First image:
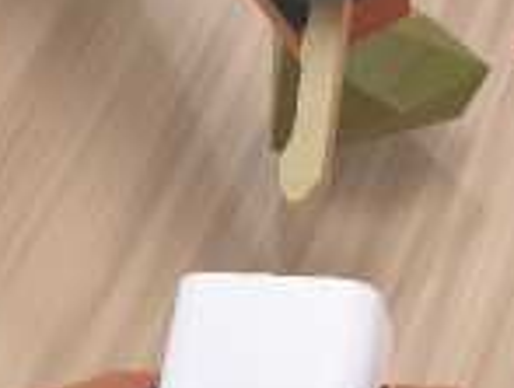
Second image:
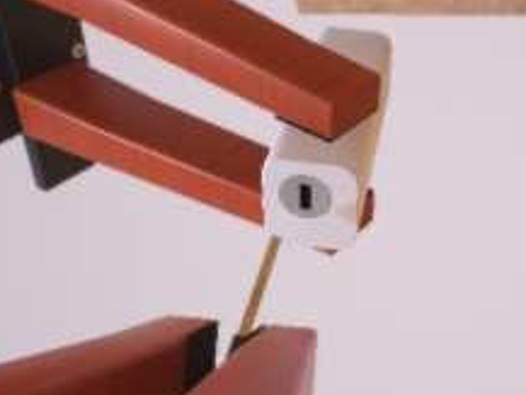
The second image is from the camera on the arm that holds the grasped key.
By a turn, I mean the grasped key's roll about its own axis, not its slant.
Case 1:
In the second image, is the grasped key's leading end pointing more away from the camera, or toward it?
away
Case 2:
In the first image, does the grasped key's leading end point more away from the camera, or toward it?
toward
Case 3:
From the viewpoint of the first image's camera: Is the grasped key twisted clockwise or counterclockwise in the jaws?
counterclockwise
